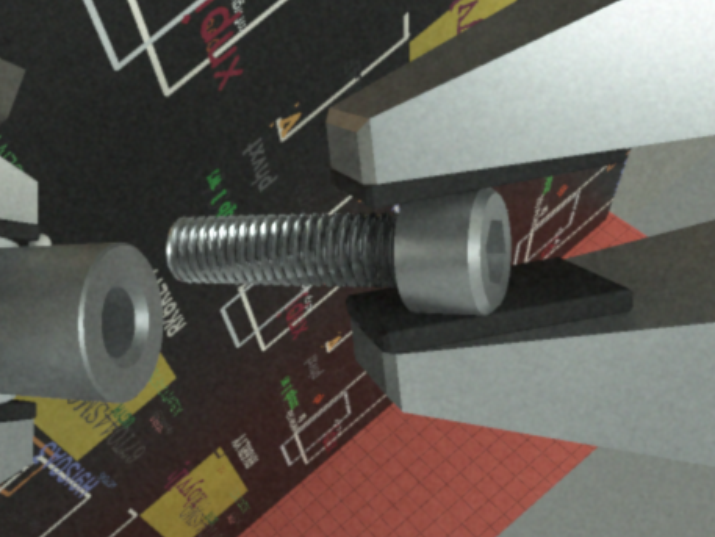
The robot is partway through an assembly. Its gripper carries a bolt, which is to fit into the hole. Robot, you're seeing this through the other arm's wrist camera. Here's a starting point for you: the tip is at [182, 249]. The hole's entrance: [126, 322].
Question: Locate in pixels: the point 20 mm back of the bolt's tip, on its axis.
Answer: [342, 250]
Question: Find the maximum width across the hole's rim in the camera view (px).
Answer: 71 px
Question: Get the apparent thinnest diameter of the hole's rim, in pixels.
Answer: 37 px
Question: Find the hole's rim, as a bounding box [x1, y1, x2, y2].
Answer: [107, 287, 143, 358]
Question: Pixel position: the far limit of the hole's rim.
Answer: [143, 321]
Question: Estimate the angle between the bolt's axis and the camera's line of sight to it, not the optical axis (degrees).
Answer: 56.8 degrees
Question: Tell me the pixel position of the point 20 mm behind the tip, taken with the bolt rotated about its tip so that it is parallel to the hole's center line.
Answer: [348, 243]
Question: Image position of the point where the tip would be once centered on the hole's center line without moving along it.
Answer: [185, 323]
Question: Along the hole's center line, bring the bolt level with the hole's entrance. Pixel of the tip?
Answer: [123, 251]
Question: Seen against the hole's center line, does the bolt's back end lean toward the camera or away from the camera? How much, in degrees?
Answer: toward, 5.8 degrees
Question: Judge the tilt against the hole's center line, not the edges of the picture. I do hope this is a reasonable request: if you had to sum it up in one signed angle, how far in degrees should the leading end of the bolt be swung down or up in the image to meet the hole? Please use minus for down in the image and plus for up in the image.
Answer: -2.1°
